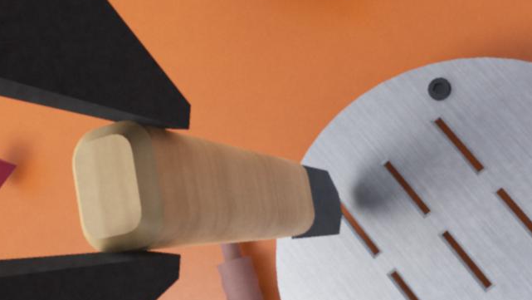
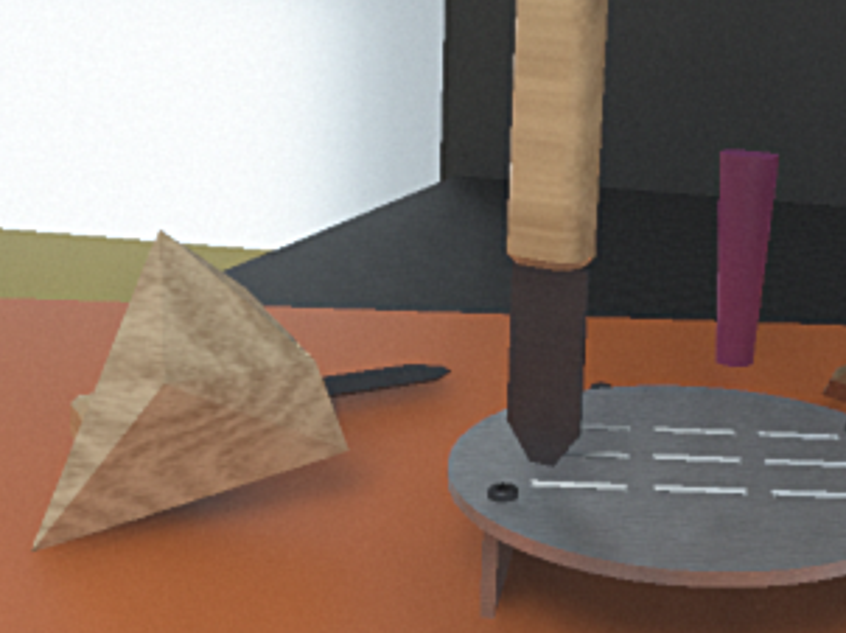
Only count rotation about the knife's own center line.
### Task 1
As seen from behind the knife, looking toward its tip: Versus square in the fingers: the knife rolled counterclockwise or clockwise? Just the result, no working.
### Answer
counterclockwise
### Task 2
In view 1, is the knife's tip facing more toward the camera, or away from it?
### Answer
away
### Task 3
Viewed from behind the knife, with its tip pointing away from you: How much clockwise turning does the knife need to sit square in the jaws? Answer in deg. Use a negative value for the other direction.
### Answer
15
